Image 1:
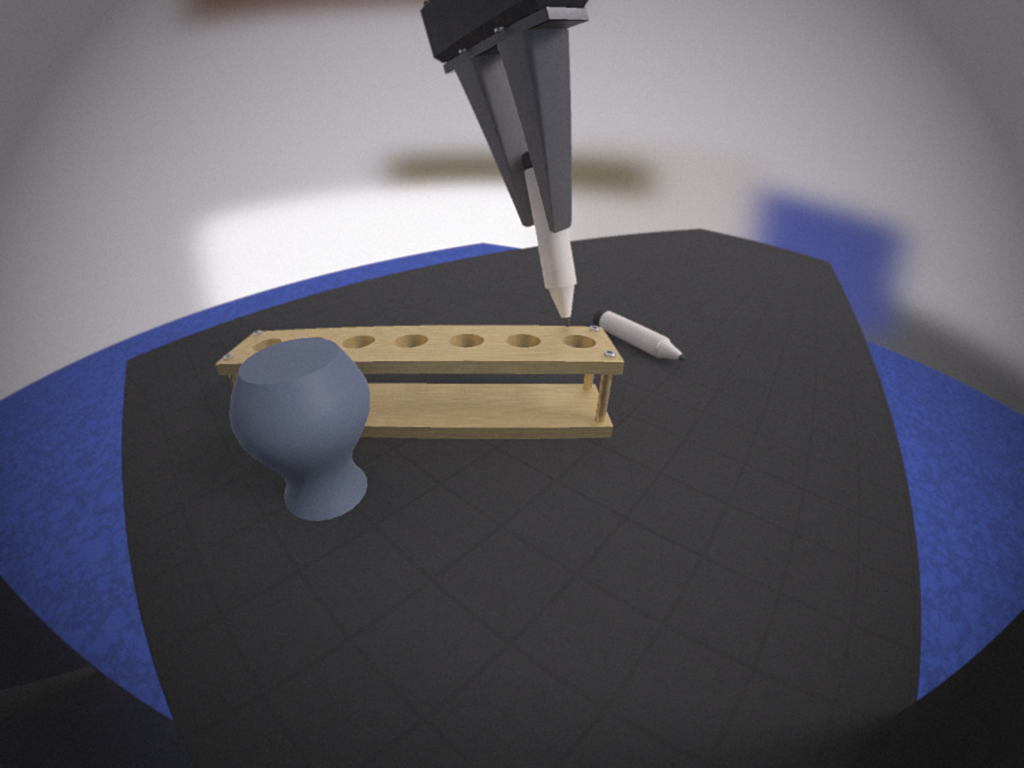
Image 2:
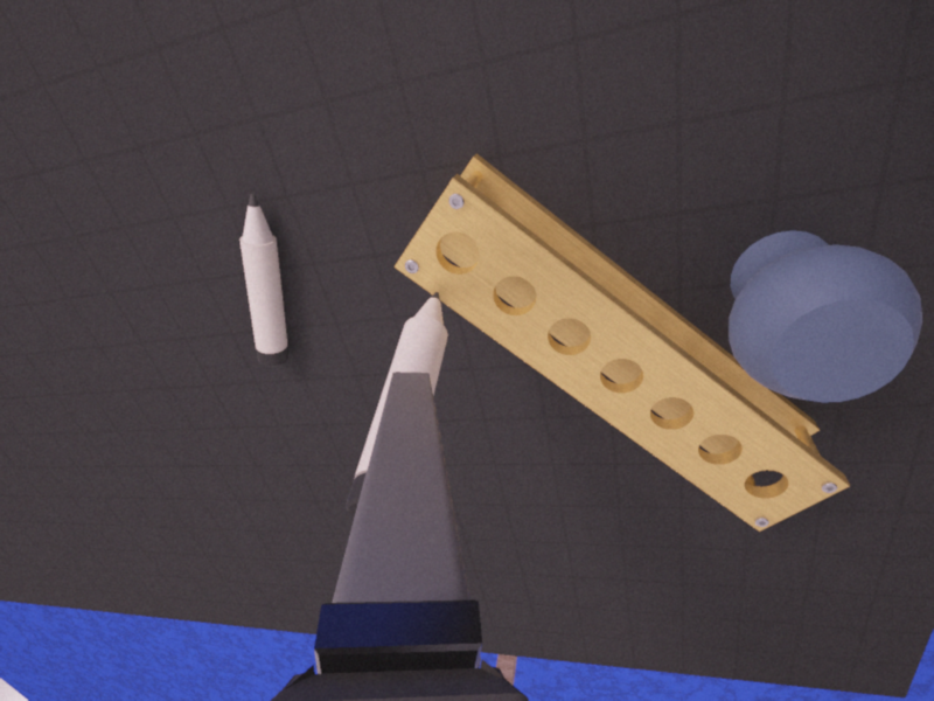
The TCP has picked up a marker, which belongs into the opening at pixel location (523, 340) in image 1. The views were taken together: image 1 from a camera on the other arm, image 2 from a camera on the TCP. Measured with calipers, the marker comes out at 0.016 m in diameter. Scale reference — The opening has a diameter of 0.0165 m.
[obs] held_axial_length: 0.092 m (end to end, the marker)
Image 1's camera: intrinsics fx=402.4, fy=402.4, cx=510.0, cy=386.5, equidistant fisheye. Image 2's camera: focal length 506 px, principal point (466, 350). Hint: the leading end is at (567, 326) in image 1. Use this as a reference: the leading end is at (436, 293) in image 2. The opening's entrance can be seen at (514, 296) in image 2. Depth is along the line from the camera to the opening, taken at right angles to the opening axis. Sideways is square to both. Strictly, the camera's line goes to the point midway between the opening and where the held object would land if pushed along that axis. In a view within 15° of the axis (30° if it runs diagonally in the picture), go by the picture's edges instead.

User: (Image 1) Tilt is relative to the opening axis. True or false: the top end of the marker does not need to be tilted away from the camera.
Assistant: True
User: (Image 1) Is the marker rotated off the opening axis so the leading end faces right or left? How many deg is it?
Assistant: Right, 12°
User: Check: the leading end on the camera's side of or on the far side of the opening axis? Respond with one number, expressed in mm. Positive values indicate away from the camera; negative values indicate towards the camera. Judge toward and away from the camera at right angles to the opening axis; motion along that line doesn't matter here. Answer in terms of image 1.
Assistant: 21.7
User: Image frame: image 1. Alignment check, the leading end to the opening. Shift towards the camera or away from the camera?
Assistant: Towards
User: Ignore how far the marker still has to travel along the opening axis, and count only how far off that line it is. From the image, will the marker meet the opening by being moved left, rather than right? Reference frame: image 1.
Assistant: Yes
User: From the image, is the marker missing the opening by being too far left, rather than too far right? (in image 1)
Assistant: No
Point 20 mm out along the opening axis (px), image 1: (524, 299)
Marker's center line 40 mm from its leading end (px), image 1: (555, 250)
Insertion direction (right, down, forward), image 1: [-0.02, 0.87, 0.49]
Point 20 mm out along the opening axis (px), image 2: (506, 321)
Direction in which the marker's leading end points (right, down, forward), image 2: [0.14, -0.73, 0.67]
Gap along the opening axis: 0.4 mm
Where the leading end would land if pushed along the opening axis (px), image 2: (437, 292)
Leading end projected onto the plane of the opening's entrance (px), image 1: (567, 327)
